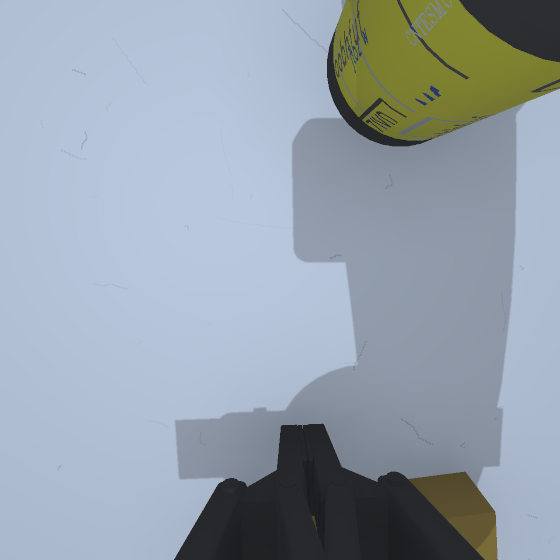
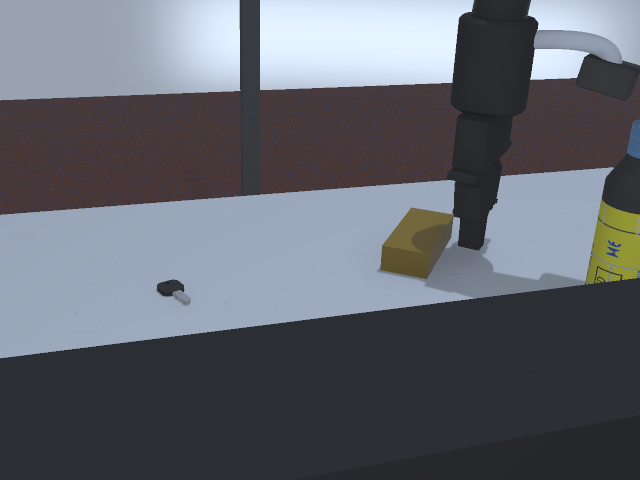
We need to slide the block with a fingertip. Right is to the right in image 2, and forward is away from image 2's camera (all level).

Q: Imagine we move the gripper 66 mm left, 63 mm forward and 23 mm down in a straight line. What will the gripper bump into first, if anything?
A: The block
